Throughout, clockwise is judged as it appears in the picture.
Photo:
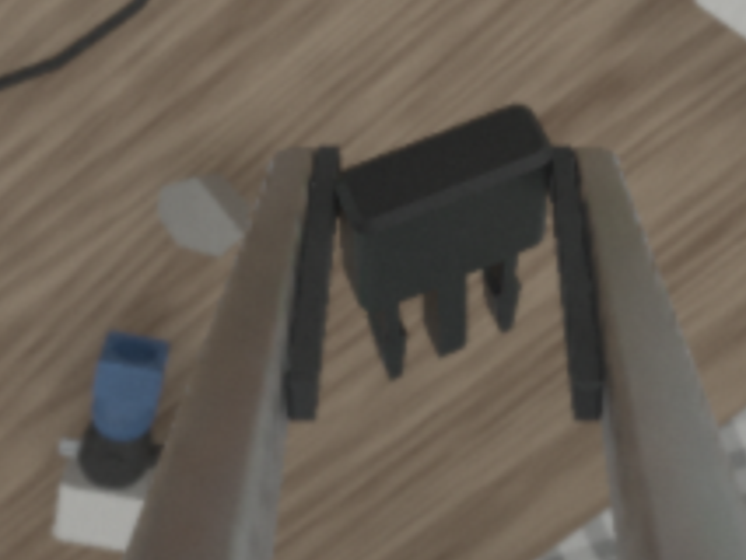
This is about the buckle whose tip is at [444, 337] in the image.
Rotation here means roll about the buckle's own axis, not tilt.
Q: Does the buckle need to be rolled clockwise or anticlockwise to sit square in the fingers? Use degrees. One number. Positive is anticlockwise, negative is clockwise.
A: -24
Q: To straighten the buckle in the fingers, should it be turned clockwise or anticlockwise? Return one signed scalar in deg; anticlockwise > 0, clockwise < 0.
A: -24
